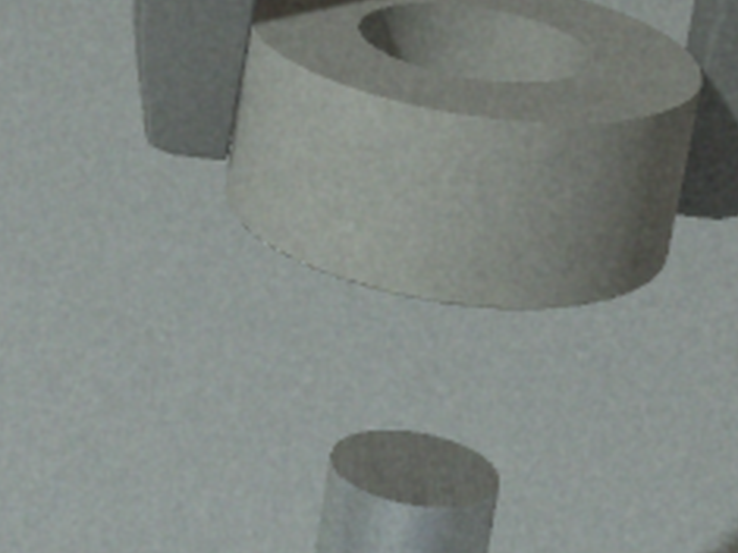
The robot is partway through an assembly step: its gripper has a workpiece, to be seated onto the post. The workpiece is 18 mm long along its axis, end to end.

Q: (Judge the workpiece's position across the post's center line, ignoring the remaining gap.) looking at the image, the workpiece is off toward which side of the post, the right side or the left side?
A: the left side
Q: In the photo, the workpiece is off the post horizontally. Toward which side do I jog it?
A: The right side
